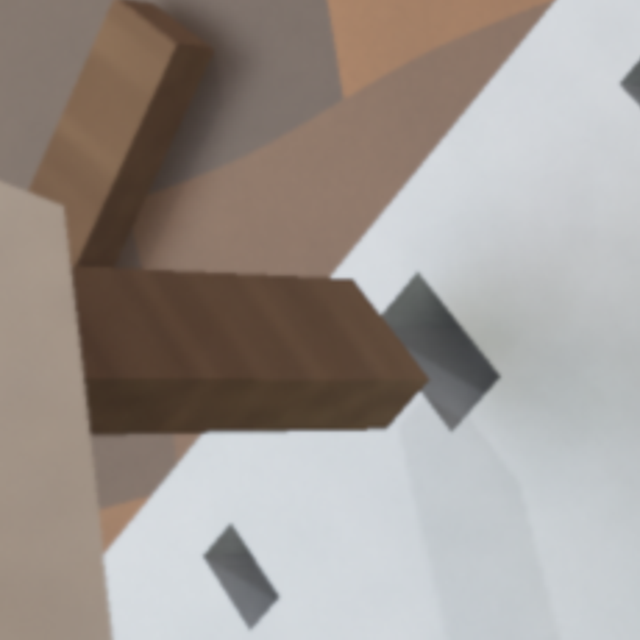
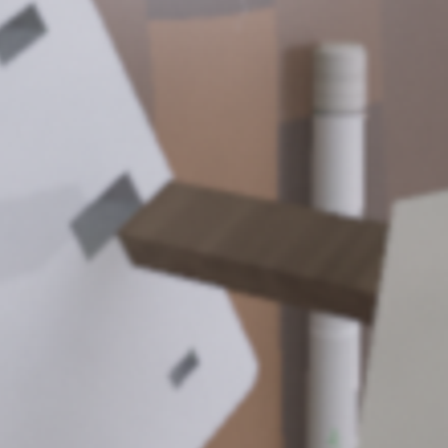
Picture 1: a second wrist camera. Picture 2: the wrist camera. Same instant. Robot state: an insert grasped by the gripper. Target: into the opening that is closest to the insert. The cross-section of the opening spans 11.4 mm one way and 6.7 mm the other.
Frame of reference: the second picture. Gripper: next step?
It's lined up and straight, so push it straight in.
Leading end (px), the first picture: [371, 353]
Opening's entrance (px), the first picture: [434, 350]
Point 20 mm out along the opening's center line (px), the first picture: [270, 348]
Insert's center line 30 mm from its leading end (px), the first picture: [103, 349]
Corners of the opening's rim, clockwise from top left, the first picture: [417, 270], [501, 376], [451, 433], [371, 326]
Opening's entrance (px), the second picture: [107, 215]
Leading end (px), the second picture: [148, 222]
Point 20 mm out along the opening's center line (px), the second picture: [221, 240]
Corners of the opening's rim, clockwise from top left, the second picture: [67, 223], [127, 168], [145, 206], [88, 262]
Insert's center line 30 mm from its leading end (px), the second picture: [332, 263]
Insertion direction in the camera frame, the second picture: [-0.85, -0.09, 0.51]
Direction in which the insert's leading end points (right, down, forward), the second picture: [-0.86, -0.09, 0.51]
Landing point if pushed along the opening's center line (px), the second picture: [106, 213]
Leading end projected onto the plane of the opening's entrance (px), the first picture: [432, 354]
